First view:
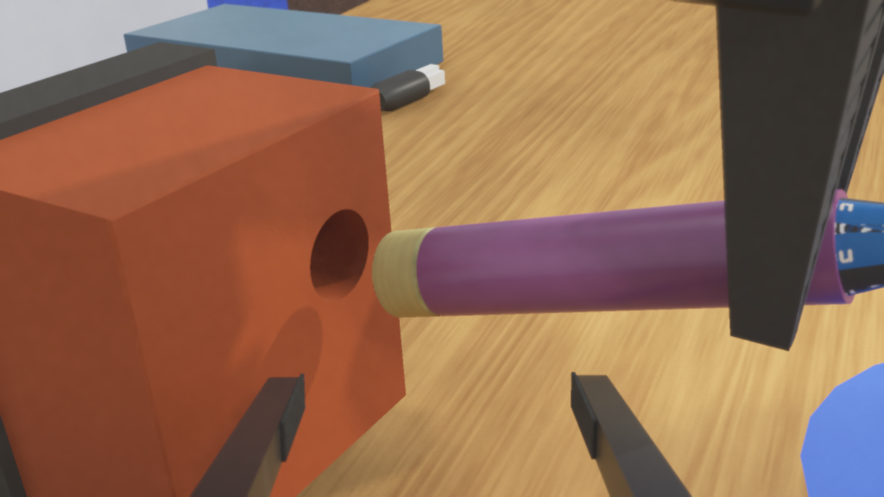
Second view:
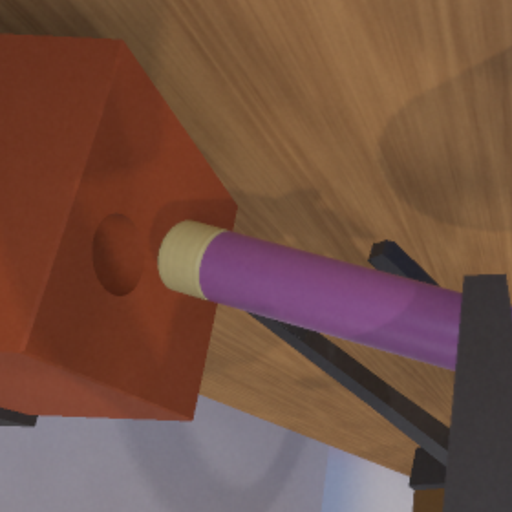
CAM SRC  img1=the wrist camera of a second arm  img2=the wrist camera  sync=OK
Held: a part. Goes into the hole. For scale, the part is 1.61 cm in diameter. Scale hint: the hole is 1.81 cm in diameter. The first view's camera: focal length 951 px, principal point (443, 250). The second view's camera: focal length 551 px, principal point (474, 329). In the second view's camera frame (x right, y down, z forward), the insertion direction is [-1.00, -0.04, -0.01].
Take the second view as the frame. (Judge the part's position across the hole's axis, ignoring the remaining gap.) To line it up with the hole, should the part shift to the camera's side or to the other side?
the camera's side

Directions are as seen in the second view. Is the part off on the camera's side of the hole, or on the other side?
the other side

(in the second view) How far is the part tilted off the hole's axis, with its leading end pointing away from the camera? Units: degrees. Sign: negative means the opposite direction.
9.6

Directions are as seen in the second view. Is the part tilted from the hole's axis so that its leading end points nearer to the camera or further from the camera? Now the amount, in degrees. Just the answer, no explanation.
Further, 9.6°

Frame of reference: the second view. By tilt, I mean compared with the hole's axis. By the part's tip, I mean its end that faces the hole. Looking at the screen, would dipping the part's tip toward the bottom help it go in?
Yes

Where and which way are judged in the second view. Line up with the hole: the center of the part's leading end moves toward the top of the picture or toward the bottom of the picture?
Down

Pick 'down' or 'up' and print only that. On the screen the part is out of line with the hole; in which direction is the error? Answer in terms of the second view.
up

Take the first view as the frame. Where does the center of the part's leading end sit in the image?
(395, 274)

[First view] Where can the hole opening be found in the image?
(340, 255)

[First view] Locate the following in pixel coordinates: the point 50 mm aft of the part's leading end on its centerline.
(651, 258)

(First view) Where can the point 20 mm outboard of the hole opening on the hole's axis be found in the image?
(427, 277)

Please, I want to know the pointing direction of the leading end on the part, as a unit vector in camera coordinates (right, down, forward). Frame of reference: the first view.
[-0.83, 0.06, 0.55]

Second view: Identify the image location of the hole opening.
(120, 255)

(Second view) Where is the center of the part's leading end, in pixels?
(181, 254)

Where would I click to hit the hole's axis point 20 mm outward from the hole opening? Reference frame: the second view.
(211, 259)

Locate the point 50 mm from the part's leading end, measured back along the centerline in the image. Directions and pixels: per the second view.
(392, 313)

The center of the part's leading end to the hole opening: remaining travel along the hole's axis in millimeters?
13.0 mm

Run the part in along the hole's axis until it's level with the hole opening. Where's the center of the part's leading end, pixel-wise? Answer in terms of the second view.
(122, 252)

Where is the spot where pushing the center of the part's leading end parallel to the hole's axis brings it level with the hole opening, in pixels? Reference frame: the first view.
(339, 260)
